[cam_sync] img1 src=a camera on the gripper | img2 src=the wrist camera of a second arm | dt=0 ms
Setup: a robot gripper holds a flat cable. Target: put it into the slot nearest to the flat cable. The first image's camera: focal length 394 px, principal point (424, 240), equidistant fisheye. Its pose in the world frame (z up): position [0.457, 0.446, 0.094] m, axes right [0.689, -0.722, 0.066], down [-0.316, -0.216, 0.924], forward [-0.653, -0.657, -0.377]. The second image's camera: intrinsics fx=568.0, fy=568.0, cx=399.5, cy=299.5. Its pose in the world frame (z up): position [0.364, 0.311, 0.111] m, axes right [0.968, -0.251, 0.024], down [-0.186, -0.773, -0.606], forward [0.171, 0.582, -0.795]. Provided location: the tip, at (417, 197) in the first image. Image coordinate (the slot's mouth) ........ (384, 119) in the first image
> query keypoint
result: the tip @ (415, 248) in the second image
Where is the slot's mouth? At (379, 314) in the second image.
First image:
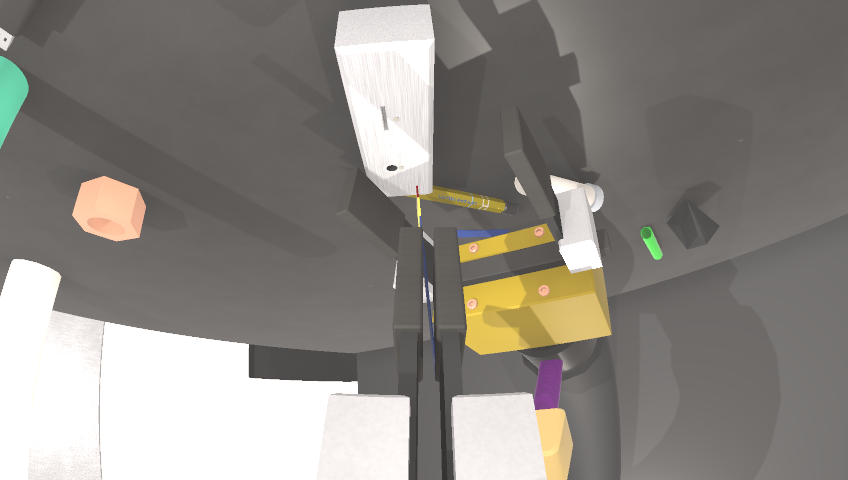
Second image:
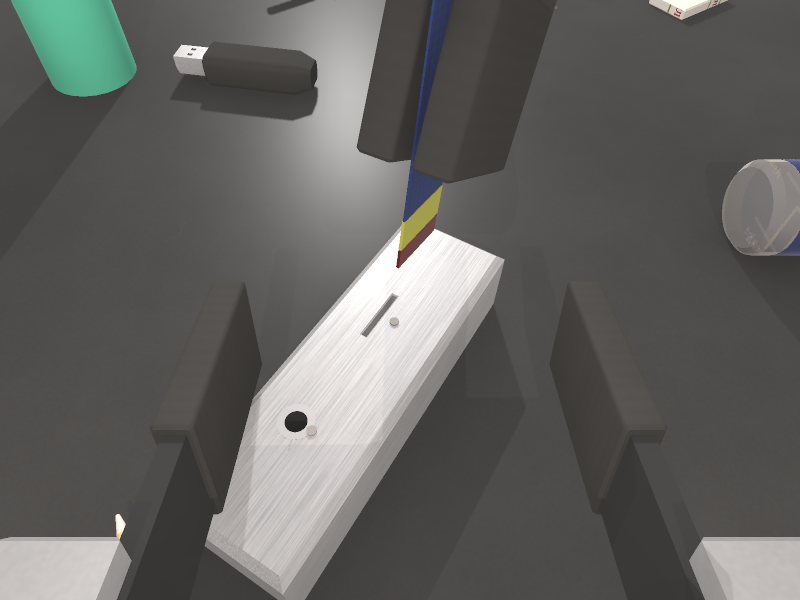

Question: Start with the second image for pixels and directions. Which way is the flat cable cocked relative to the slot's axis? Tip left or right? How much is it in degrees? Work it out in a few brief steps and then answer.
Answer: Tip at (415, 248)
10 mm back along its center line: (423, 202)
If it were straight, that would be at (418, 205)
The difference has a component of 4.7 px right
At about 6.32 px/mm, that's 4.7 / 6.32 = 0.7 mm
Its rear end leans asin(0.7 / 10) = 4° that way, so its tip points left
So: 4° left
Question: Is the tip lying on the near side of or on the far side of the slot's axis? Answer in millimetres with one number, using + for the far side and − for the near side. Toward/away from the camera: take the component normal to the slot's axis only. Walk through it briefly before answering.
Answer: The second image: tip at (415, 248), slot at (379, 314)
The first image: tip at (417, 197), slot at (384, 119)
Let g be the gap along the axis, d the offset away from the second image's camera, and s the offset to the right in the second image
s ≈ 6.6 mm
In the second image it looks 11.4 mm out along the axis: 0.59 g + 0.81 d - 0.04 s = 11.4
In the first image it looks 22.9 mm out along the axis: 0.77 g - 0.53 d - 0.37 s = 22.9
Solving: g = 28.5 mm, d = -6.4 mm
So: -6.4
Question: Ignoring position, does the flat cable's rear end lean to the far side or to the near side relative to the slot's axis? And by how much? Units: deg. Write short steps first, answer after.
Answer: Tip at (415, 248)
10 mm back along its center line: (423, 202)
If it were straight, that would be at (418, 205)
The difference has a component of 2.9 px to the far side
At about 4.38 px/mm, that's 2.9 / 4.38 = 0.7 mm
Its rear end leans asin(0.7 / 10) = 4° that way, so its tip points to the near side
So: 4° to the far side
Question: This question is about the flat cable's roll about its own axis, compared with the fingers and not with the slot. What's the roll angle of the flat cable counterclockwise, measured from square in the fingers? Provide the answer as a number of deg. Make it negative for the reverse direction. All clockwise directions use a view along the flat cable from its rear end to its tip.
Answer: 0
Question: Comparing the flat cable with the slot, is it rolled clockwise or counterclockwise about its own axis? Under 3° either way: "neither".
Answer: neither
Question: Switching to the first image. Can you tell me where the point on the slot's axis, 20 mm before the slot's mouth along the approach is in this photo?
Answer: (385, 170)
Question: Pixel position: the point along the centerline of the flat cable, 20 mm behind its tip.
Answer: (423, 259)
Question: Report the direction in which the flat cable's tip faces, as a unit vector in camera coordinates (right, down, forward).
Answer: [-0.10, -0.88, 0.46]
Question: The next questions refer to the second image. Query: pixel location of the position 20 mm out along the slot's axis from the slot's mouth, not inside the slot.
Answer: (379, 253)
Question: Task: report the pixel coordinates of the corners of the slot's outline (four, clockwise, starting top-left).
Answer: (392, 294), (397, 296), (366, 336), (361, 333)
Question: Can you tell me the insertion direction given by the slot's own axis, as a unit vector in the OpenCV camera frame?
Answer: [-0.02, 0.61, 0.79]
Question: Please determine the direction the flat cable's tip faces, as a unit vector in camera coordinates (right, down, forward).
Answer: [-0.10, 0.65, 0.75]
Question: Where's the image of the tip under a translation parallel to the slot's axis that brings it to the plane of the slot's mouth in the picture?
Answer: (409, 339)
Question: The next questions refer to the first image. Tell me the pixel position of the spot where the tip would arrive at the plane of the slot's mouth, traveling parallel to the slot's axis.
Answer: (412, 121)
